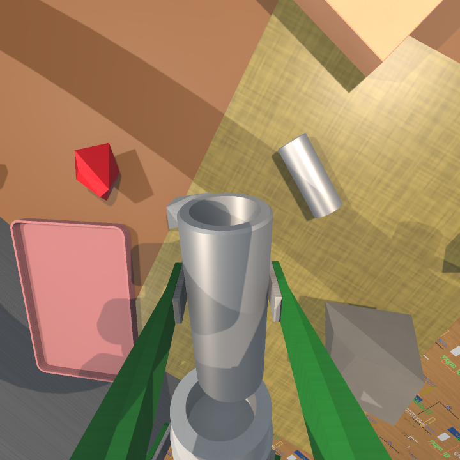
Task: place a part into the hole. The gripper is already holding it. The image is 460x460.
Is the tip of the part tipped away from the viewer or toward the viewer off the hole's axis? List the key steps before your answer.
If it were straight, the part would be seen about 38° from end-on
It's seen about 35° from end-on
Its back end leans 38 - 35 = 3° toward the viewer, so its tip points away from the viewer
Final answer: away
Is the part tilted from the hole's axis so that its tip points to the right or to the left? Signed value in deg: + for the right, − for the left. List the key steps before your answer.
Tip at [230, 368]
50 mm back along its center line: [227, 271]
If it were straight, that would be at [229, 267]
The difference has a component of 2.5 px to the left
At about 3.01 px/mm, that's 2.5 / 3.01 = 0.8 mm
Its back end leans asin(0.8 / 50) = 1° that way, so its tip points to the right
Final answer: +1
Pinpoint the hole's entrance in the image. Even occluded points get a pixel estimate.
[221, 402]
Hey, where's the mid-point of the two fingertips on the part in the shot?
[227, 268]
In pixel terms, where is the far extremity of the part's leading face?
[229, 341]
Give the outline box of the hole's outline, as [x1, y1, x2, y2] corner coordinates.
[185, 372, 256, 441]
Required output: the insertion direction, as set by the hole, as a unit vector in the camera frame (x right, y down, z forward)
[0.01, 0.90, 0.44]
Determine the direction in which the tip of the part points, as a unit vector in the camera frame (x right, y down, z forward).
[0.02, 0.87, 0.49]
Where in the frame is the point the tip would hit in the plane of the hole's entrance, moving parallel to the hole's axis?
[230, 401]
